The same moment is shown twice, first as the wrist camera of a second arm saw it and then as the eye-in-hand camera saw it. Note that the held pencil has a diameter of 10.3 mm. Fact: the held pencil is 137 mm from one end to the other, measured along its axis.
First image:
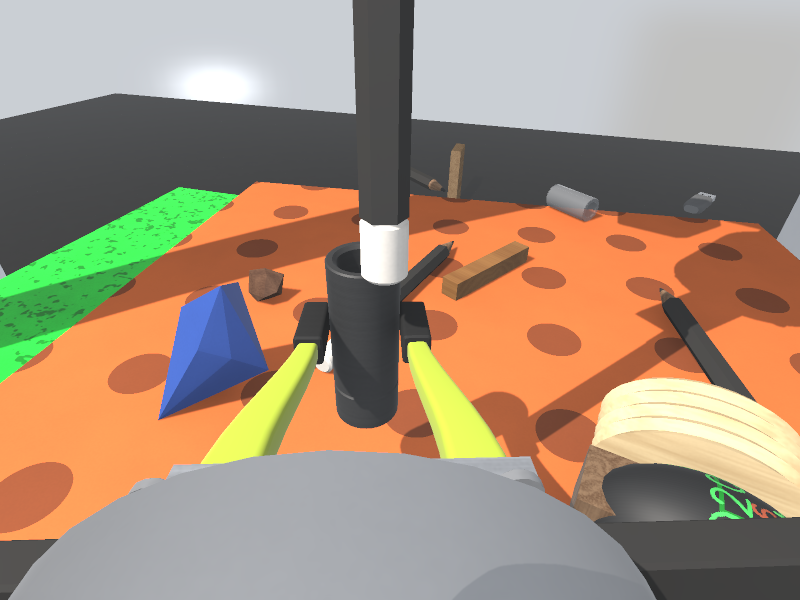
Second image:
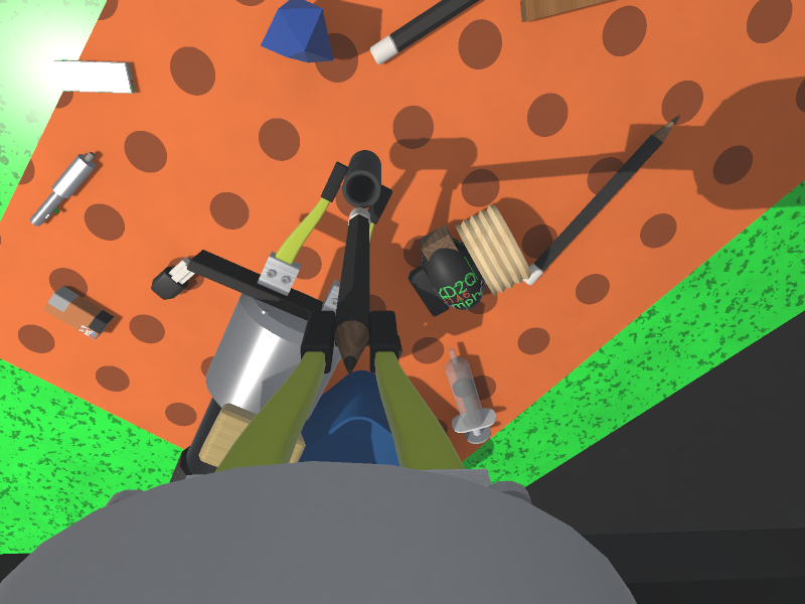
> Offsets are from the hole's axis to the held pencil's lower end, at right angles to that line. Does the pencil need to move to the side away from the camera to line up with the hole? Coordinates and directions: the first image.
Yes
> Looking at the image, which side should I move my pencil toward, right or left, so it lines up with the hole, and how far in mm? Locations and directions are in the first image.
Left, 5 mm
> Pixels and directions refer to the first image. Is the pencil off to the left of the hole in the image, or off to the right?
It's off to the right.
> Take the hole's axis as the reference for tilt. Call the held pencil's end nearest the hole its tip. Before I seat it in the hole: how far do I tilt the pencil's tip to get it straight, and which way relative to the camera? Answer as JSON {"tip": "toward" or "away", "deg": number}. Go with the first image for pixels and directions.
{"tip": "away", "deg": 4}
